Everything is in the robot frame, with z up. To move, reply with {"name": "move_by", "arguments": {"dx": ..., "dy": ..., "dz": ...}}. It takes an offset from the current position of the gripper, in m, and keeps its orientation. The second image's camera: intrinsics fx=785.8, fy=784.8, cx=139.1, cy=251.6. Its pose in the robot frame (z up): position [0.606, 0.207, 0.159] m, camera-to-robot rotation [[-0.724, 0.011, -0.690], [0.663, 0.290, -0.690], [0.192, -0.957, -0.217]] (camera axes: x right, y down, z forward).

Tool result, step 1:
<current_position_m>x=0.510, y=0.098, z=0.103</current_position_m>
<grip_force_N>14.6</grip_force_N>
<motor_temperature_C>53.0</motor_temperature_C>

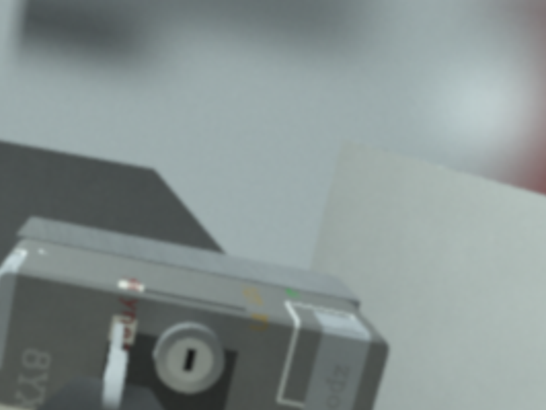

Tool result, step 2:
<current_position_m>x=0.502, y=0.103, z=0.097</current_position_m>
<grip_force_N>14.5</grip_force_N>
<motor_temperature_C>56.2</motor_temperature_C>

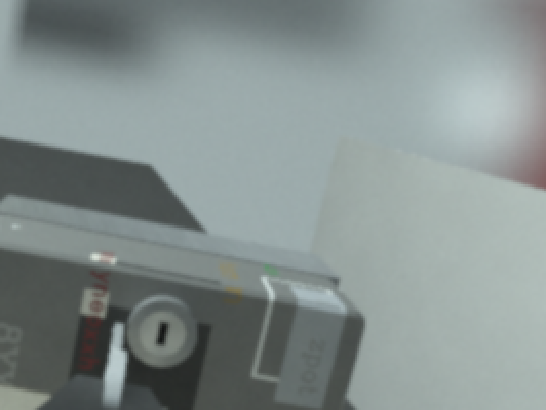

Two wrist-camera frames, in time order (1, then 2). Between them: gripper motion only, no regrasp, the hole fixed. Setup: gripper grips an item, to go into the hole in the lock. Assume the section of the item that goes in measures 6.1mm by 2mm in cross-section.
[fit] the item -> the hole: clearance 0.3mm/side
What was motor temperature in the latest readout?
56.2 C
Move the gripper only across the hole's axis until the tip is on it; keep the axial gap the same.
{"name": "move_by", "arguments": {"dx": -0.009, "dy": 0.008, "dz": -0.001}}
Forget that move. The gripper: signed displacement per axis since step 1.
x=-0.008, y=0.005, z=-0.006
